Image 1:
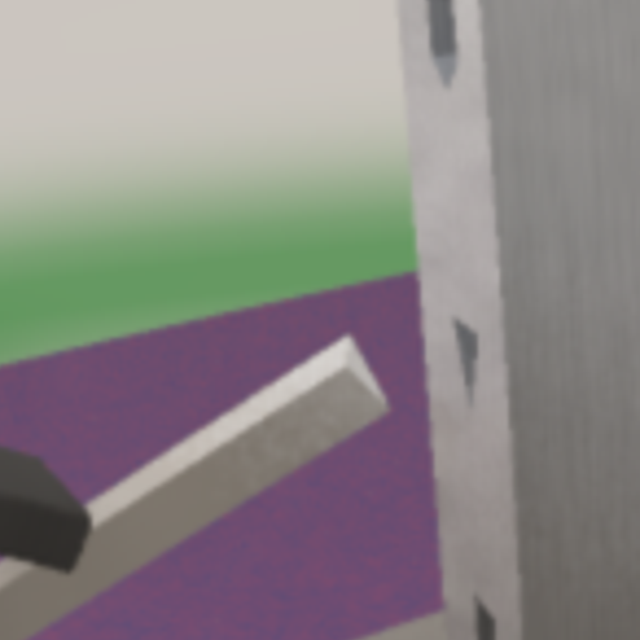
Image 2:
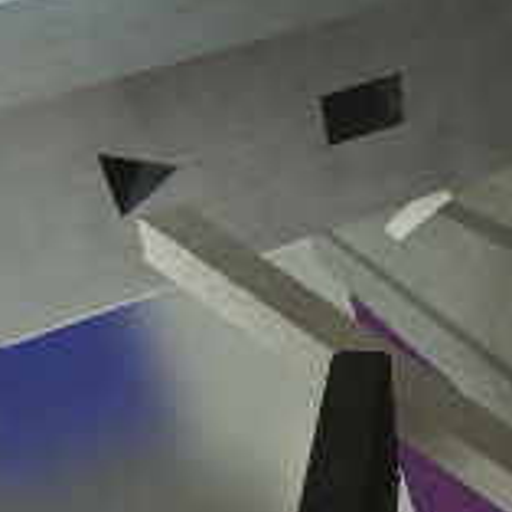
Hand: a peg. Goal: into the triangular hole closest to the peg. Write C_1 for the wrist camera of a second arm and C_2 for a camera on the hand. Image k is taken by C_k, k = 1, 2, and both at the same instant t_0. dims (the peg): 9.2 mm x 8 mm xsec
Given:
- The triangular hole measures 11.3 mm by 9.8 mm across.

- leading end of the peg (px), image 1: (362, 370)
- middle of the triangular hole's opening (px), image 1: (467, 355)
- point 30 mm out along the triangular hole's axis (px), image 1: (184, 391)
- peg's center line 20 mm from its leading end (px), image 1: (207, 468)
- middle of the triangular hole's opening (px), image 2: (133, 180)
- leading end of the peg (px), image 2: (156, 227)
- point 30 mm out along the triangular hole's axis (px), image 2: (198, 323)
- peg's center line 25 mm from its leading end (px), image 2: (310, 333)
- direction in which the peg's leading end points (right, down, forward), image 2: [-0.83, -0.55, 0.13]
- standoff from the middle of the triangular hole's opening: 11.4 mm
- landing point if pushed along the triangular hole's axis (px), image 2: (134, 178)
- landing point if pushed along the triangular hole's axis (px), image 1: (468, 357)
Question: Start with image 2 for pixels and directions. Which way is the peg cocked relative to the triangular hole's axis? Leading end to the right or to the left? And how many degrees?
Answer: 28 degrees left
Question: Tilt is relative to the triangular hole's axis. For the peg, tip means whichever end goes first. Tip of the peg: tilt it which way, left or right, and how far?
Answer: 28° to the right
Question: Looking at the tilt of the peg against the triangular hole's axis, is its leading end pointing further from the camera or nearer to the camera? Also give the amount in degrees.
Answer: 20 degrees nearer
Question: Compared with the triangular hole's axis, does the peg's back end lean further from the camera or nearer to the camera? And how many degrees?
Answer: 20 degrees further
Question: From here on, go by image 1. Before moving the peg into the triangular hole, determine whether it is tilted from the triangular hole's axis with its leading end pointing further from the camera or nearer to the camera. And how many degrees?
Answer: 24 degrees nearer
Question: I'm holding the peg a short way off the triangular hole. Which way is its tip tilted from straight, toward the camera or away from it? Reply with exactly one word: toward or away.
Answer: toward
